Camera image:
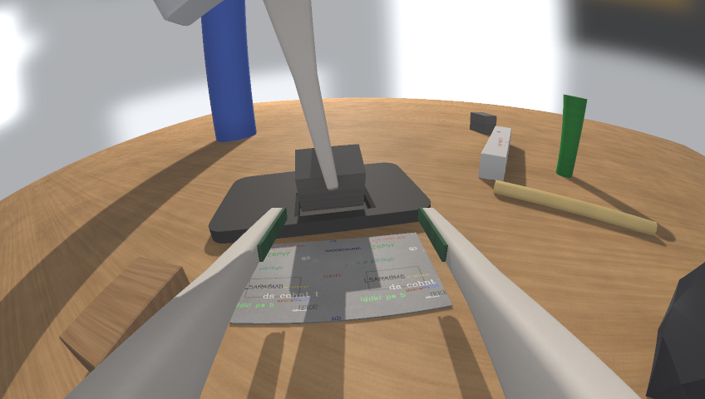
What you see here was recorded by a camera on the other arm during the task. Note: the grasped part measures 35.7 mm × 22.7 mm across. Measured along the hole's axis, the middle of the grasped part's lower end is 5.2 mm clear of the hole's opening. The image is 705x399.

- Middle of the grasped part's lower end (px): [330, 193]
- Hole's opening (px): [332, 199]
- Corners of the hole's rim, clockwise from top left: [298, 193], [362, 187], [371, 206], [297, 214]
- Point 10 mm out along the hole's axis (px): [331, 184]
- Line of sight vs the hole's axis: 65°
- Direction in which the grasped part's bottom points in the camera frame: [-0.02, 0.62, 0.78]
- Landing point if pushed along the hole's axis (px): [331, 201]
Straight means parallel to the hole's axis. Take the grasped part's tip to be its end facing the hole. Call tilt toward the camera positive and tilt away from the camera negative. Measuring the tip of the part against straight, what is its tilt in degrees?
-26°
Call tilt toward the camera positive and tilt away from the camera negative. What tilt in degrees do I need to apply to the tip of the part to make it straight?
+26°
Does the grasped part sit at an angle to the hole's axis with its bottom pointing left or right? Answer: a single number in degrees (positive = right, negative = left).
-1
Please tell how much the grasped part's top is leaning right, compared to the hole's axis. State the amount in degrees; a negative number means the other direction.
+1
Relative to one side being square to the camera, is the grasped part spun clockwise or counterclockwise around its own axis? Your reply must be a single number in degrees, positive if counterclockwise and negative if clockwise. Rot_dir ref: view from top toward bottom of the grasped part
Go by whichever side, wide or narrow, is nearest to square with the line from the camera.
+2
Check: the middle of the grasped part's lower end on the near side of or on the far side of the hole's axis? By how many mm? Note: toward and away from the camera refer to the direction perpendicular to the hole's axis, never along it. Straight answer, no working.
Near side, 2 mm
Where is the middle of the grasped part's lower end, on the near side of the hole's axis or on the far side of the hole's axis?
Near side
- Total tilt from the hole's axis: 26°
